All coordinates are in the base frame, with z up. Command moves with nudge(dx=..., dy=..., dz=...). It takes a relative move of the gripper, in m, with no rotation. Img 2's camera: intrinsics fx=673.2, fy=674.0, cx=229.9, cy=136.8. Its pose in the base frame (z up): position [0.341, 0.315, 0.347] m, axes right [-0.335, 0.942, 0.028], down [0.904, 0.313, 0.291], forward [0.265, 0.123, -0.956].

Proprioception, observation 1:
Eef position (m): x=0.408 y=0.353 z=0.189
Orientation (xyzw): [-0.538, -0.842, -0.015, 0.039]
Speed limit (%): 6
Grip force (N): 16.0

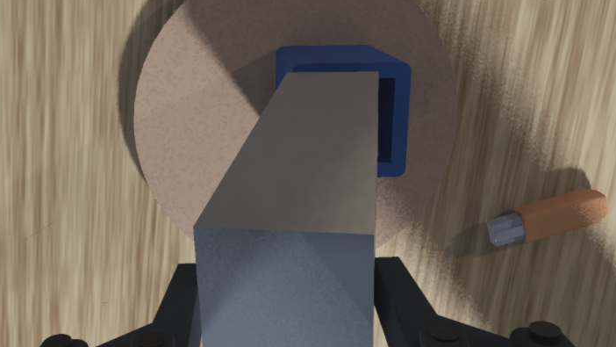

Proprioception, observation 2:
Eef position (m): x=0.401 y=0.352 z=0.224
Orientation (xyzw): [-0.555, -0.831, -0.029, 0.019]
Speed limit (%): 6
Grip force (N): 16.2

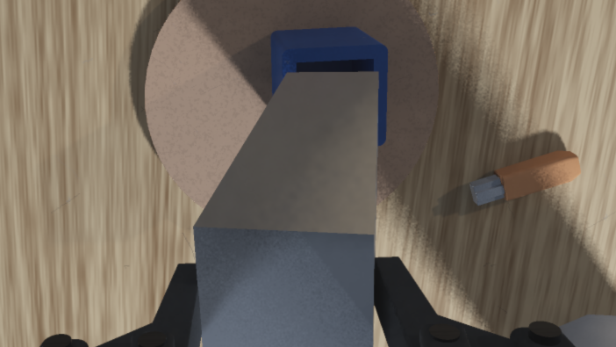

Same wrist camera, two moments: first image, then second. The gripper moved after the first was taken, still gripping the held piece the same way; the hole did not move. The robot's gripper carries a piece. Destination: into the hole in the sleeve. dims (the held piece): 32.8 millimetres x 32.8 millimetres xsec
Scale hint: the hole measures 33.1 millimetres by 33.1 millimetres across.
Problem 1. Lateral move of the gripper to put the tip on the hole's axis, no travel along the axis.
nudge(dx=0.001, dy=0.009, dz=0.000)
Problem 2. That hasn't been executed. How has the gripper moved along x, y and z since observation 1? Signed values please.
x=-0.007 y=-0.001 z=0.035
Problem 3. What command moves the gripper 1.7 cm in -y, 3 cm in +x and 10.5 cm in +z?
nudge(dx=0.030, dy=-0.017, dz=0.105)
